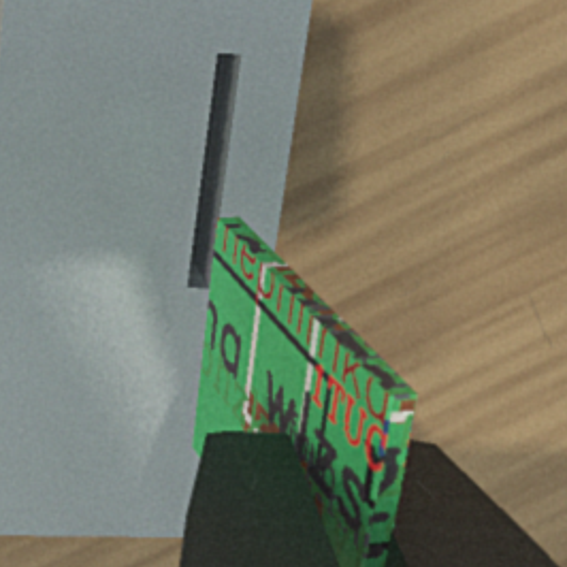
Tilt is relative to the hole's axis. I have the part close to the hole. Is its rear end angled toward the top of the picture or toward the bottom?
Bottom

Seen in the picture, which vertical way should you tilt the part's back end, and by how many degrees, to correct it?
Up, 3.7°

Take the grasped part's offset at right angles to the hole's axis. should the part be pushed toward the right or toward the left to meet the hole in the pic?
toward the right

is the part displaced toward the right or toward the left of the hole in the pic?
toward the left

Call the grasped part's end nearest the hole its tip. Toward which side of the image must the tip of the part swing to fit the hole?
Right

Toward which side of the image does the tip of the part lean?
Left

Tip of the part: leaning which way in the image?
Left

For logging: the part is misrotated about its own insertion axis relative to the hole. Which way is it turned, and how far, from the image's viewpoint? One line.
counterclockwise 2.5 degrees

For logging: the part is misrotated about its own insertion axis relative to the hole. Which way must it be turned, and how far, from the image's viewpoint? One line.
clockwise 2.5 degrees

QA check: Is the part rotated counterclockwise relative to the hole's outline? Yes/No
Yes

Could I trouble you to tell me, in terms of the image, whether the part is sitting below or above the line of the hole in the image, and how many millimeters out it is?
Below, 12.2 mm

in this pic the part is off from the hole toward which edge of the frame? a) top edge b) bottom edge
b

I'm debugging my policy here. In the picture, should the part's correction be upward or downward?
Upward
